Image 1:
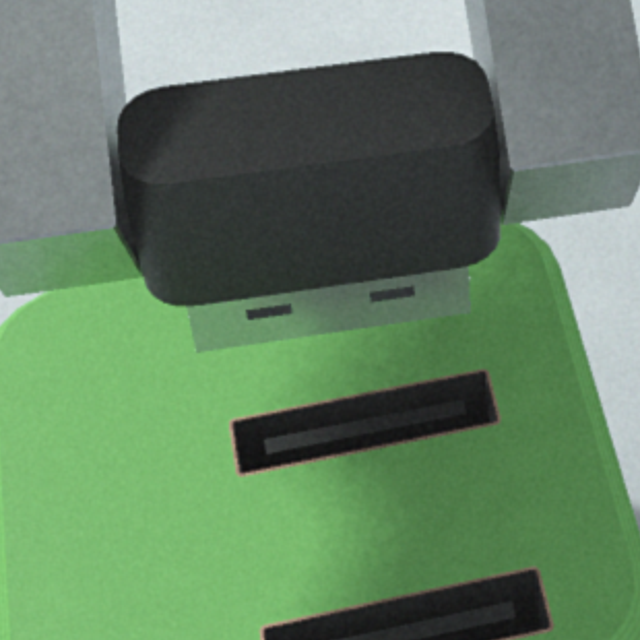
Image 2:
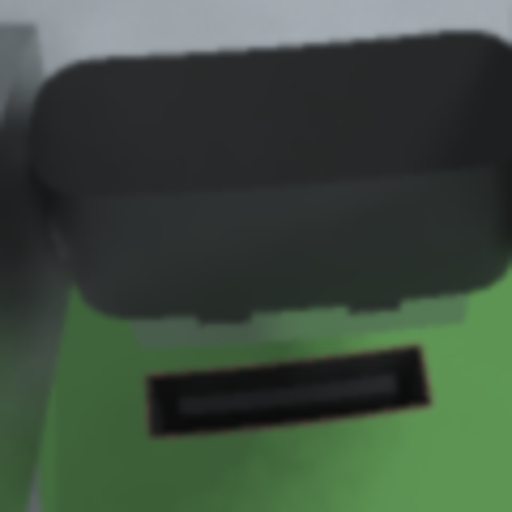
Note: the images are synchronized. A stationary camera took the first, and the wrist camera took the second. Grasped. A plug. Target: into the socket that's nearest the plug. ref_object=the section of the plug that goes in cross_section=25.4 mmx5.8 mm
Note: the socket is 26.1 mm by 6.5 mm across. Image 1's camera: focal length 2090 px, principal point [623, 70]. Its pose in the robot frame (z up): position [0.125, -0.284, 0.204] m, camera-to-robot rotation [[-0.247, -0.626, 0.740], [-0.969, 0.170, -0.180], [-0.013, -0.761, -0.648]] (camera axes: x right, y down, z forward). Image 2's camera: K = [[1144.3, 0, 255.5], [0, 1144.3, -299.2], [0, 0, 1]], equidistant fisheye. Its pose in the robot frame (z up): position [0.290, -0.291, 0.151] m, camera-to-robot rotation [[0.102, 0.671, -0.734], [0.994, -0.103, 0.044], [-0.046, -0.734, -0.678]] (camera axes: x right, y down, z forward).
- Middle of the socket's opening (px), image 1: [365, 421]
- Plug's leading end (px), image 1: [331, 308]
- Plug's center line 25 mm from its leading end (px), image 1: [309, 138]
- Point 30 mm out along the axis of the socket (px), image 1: [339, 230]
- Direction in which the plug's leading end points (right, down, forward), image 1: [-0.03, 0.66, 0.75]
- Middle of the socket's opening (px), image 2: [287, 393]
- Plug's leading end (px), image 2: [299, 308]
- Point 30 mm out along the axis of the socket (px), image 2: [273, 267]
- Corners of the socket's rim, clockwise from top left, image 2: [146, 375], [420, 344], [431, 405], [150, 437]
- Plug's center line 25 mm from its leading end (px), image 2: [284, 140]
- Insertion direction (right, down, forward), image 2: [0.06, 0.80, 0.60]
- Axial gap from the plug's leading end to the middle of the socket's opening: 19.9 mm
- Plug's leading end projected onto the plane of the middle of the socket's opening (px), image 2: [305, 385]
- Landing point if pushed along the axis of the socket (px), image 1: [349, 430]

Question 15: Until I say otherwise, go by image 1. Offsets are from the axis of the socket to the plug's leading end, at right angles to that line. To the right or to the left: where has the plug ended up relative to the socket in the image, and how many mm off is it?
To the left, 1.7 mm

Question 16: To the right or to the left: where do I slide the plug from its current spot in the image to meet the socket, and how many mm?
To the right, 1.7 mm

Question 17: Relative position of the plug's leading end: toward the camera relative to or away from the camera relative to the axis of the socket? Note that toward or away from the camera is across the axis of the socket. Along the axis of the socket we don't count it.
Toward

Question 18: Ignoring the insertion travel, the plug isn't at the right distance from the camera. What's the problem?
It's too close to the camera.

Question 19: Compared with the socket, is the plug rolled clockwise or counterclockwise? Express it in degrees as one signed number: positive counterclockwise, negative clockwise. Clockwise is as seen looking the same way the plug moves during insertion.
-3

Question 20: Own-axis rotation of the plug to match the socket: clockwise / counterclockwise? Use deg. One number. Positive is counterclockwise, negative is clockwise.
3

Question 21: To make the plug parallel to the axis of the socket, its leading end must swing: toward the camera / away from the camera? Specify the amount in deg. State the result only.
Toward, 3°

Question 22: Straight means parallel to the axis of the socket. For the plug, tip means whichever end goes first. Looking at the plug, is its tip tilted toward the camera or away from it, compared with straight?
away
